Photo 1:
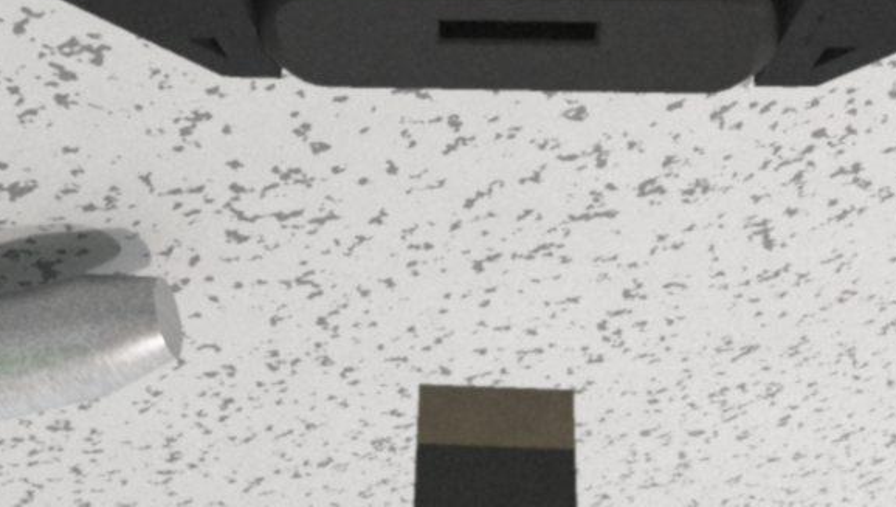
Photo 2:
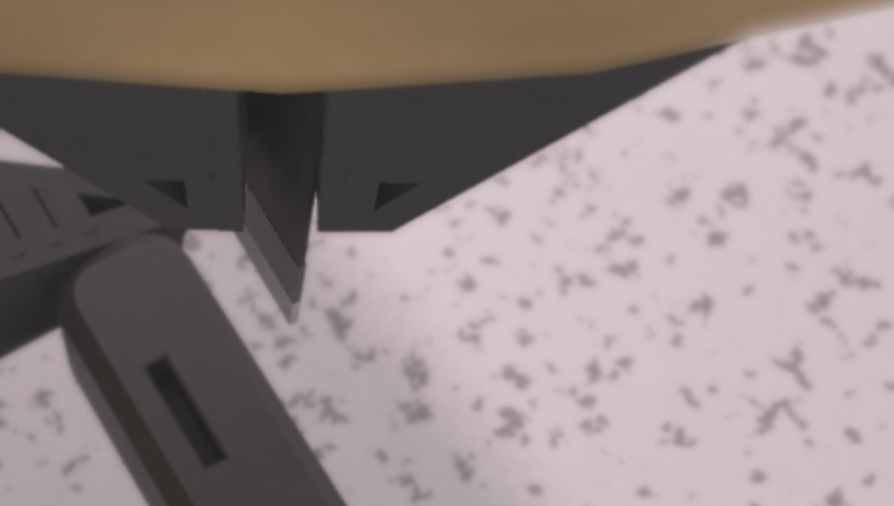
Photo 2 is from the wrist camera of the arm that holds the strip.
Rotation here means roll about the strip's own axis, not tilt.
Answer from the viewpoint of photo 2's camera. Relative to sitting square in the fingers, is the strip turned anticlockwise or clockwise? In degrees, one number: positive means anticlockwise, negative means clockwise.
30
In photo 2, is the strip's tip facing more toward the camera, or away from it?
Away
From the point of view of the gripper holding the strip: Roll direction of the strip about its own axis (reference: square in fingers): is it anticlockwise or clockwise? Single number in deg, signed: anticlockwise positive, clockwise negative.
30
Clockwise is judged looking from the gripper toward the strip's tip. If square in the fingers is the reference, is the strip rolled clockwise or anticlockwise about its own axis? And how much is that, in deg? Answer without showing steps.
30 degrees anticlockwise
